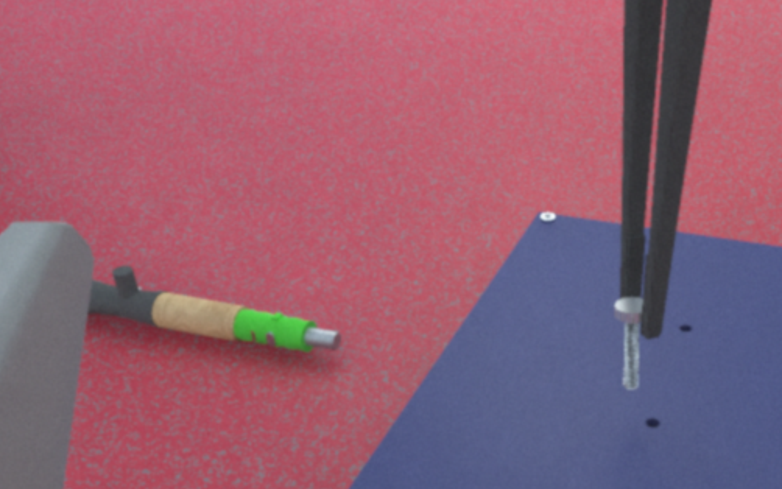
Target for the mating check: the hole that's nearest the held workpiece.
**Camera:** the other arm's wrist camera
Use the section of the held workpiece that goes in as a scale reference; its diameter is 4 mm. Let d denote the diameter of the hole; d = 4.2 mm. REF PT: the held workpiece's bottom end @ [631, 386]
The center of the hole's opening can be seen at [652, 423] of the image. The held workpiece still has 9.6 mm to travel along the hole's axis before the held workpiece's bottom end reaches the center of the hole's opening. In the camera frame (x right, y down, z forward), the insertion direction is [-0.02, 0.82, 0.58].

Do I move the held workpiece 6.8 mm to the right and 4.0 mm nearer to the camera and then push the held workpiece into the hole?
Not yet. Swing the held workpiece's top 5° nearer to the camera, pivoting on its tip. Then make that move, and push it straight in.
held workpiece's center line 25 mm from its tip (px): [632, 309]
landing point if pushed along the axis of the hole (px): [629, 412]
